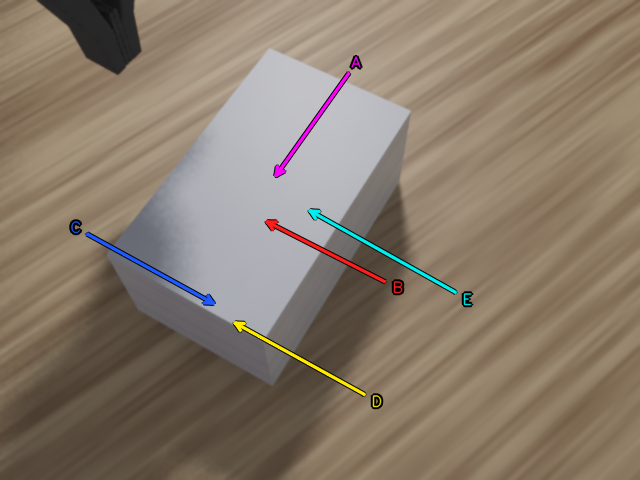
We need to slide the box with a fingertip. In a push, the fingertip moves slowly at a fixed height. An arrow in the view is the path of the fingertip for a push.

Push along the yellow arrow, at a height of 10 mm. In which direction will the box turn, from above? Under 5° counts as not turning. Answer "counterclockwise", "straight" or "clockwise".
clockwise

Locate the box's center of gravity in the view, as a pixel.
[270, 213]
